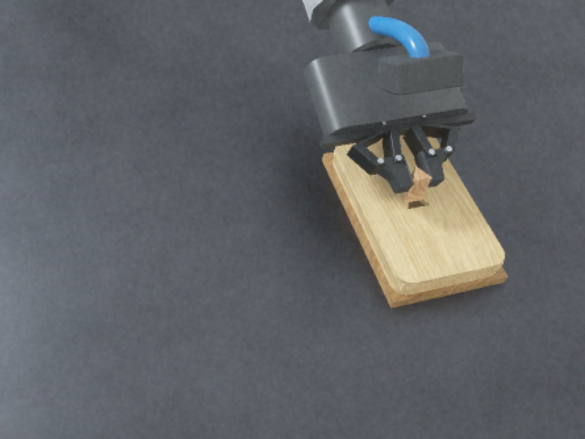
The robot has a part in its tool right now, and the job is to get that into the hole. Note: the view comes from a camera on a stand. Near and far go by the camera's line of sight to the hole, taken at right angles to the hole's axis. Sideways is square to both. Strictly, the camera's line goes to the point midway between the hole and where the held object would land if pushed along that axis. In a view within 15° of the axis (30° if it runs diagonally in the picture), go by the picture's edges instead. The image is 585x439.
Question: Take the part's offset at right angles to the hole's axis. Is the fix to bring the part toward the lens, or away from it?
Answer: Away from the lens, 4.4 mm.
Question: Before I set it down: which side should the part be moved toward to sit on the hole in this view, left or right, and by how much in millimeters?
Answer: Right, 5.1 millimeters
